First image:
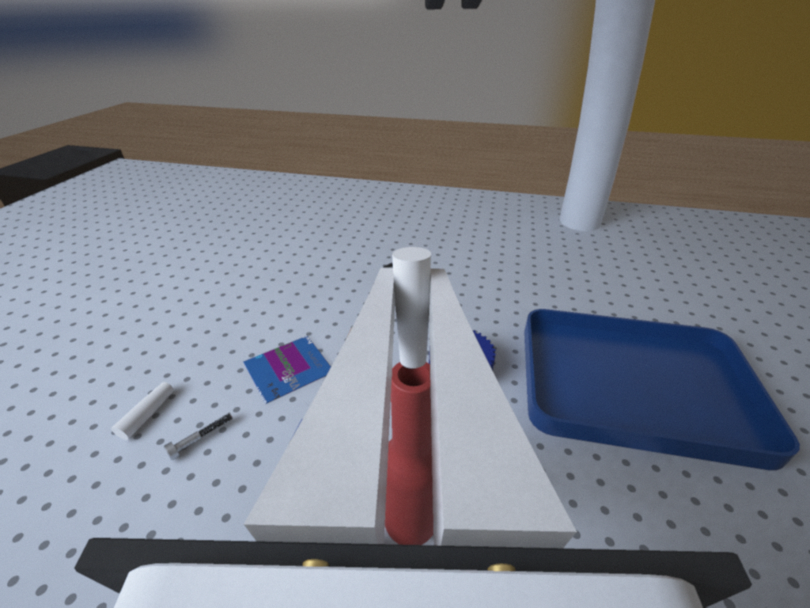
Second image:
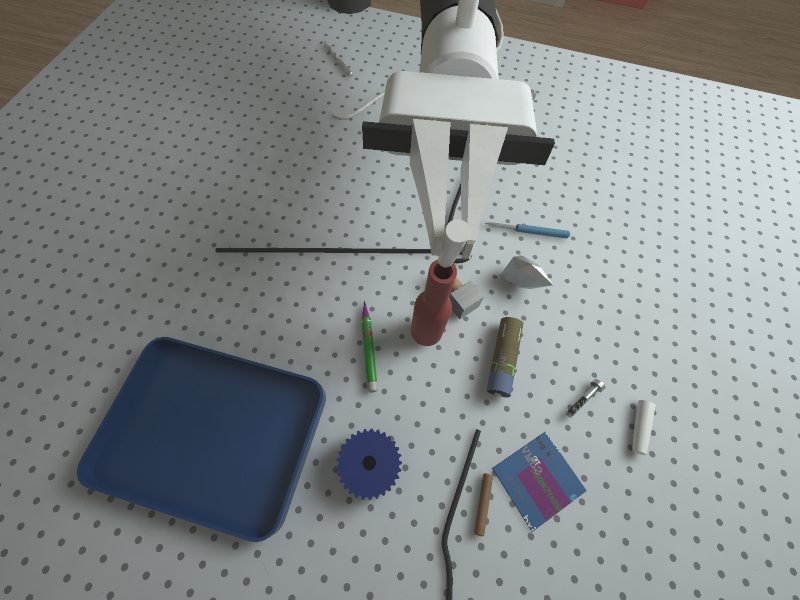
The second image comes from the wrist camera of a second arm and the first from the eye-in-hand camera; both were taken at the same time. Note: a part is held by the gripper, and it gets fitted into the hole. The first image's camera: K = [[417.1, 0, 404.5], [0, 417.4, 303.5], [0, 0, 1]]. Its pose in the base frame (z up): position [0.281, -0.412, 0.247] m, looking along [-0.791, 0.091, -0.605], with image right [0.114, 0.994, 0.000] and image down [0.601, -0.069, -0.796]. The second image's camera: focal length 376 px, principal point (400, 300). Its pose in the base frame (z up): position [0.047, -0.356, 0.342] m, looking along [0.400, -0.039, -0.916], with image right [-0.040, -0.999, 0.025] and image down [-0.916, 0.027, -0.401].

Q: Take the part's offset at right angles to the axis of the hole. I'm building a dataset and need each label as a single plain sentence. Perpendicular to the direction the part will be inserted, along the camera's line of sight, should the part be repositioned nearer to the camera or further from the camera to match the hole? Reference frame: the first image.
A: It should be repositioned further from the camera.
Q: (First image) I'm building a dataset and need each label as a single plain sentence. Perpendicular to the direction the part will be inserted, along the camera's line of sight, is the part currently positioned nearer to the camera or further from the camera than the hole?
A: It is positioned nearer to the camera.
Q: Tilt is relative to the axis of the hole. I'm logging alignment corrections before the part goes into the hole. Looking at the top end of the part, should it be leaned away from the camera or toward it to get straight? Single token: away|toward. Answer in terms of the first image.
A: toward
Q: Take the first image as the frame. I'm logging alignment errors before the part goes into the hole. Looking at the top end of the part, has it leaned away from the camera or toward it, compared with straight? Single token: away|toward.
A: away
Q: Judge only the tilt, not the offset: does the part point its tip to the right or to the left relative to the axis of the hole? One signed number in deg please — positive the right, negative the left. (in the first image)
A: 1.5
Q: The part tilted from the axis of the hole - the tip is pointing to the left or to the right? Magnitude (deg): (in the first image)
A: right, 1.5°
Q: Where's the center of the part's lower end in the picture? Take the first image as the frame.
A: (413, 360)
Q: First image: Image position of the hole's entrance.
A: (413, 374)
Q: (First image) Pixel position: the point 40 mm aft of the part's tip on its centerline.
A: (411, 264)
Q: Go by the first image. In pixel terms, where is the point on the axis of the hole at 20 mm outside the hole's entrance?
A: (413, 337)
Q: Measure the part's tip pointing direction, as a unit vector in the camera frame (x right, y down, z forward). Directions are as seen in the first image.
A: [0.02, 0.88, 0.47]
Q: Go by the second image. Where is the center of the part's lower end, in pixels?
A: (445, 259)
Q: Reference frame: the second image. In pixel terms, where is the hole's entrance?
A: (443, 270)
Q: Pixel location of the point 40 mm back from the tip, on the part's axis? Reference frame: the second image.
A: (456, 233)
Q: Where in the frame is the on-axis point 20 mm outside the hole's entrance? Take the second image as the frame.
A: (447, 255)
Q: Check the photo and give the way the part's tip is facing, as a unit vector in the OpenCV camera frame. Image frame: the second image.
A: [-0.03, 0.25, 0.97]
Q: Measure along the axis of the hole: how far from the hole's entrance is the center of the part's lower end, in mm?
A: 10.5 mm
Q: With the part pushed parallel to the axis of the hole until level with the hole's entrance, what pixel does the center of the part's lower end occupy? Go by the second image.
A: (443, 267)
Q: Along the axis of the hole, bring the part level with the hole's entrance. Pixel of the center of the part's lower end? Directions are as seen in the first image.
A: (412, 378)
